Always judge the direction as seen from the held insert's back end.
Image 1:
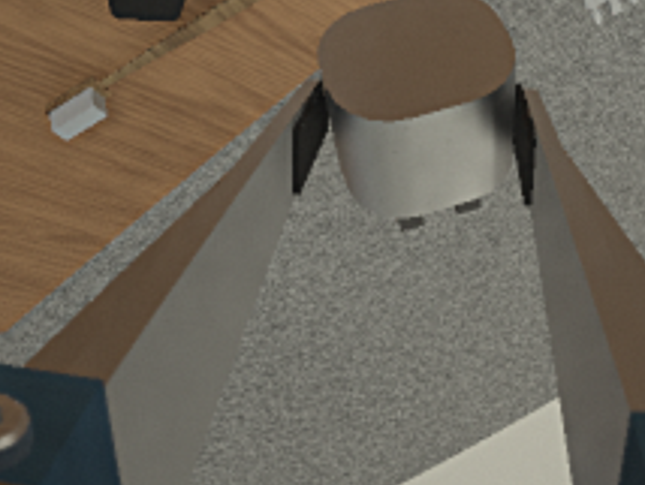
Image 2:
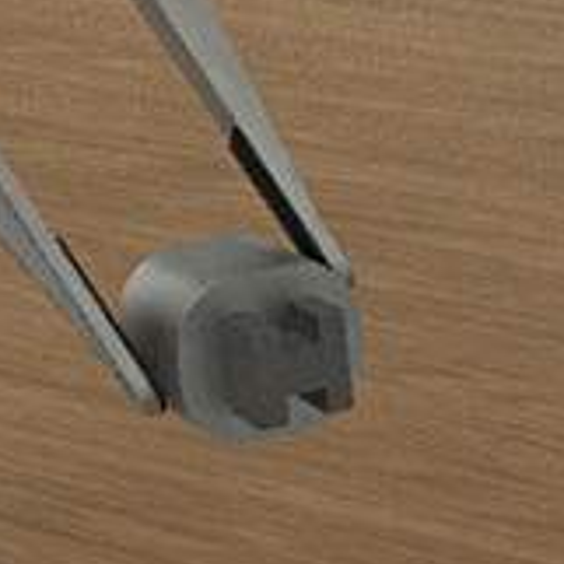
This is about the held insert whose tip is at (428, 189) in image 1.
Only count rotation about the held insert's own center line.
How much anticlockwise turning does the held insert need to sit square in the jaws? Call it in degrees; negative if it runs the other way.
-21
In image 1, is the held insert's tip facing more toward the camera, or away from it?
away
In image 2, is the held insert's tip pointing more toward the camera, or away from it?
toward
